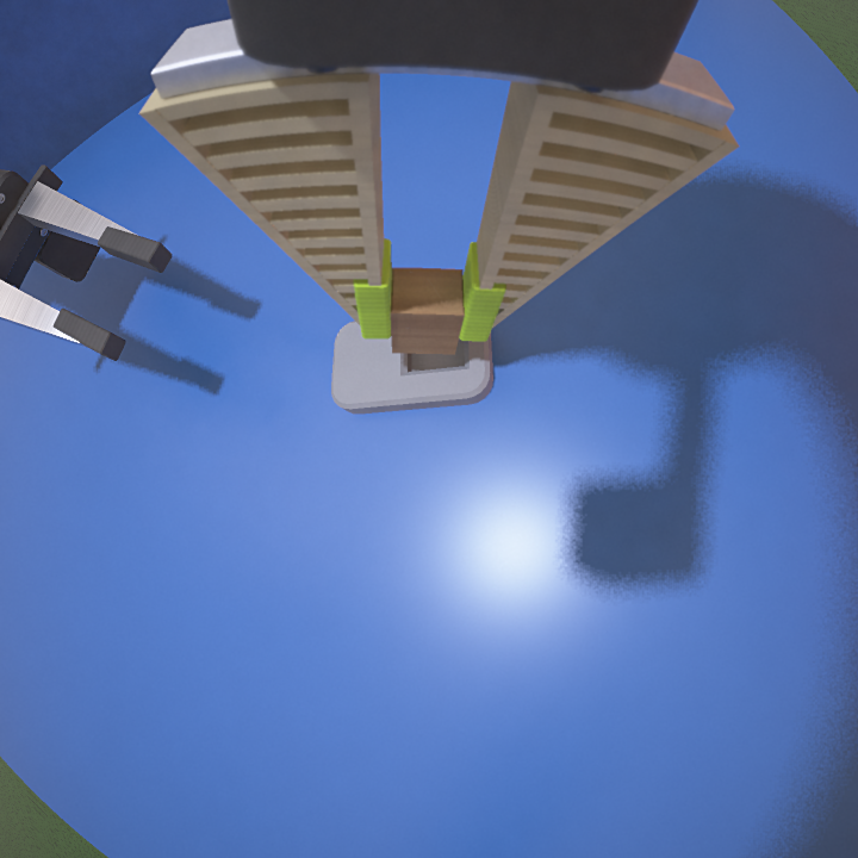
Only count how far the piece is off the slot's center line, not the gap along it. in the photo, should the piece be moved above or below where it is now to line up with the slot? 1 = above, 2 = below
1
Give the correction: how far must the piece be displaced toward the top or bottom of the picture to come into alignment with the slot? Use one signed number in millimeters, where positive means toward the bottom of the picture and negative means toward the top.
-0.9 mm
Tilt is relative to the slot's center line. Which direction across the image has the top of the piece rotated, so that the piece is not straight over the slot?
Right
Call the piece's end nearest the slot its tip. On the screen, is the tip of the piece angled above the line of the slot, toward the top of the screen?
No
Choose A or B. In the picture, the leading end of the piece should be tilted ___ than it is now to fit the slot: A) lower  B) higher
B
